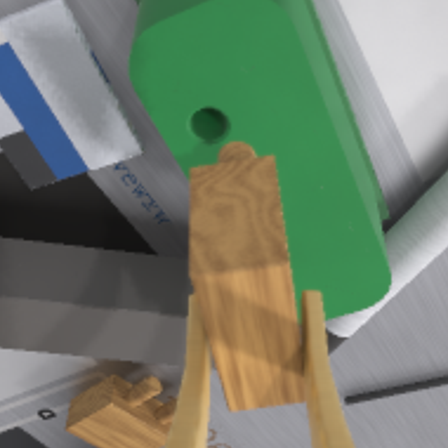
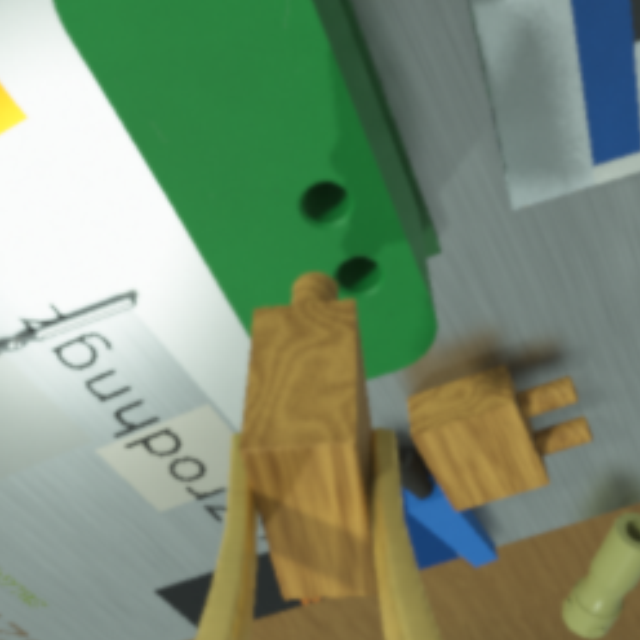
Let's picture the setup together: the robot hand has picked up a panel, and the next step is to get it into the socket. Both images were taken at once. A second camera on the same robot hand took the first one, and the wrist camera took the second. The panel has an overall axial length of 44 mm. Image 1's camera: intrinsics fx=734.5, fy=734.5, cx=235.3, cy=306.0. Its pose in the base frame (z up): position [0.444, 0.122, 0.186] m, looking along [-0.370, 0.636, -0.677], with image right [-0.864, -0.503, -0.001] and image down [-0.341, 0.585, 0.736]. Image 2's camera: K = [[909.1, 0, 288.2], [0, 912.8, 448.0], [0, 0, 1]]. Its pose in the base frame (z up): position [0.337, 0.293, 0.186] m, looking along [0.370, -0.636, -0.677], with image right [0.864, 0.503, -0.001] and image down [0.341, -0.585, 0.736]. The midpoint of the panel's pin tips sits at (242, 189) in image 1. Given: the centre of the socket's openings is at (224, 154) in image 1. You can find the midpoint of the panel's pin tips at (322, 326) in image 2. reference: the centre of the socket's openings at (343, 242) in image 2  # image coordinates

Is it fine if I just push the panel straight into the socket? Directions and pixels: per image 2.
No. Tilt the panel's tail end 3° to the right, pivoting on its leading end. Twist it 14° anticlockwise, as seen from its tail end. Shift the panel 4.6 mm to the right and 4.3 mm nearer to the camera. Then slide it straight in.

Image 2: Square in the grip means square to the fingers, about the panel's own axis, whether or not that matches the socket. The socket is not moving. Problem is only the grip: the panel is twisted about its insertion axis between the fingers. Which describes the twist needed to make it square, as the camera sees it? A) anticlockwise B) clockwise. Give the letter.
B

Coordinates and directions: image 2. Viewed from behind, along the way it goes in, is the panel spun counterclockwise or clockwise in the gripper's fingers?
counterclockwise

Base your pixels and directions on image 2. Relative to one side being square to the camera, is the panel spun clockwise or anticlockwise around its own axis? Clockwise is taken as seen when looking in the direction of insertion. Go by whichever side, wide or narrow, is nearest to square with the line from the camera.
Anticlockwise
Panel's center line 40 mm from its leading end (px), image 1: (254, 328)
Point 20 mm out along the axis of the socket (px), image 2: (347, 310)
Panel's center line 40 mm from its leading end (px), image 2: (316, 507)
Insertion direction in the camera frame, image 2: [0.00, -0.74, 0.68]
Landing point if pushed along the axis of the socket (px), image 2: (319, 262)
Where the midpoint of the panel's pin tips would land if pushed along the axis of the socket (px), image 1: (242, 138)
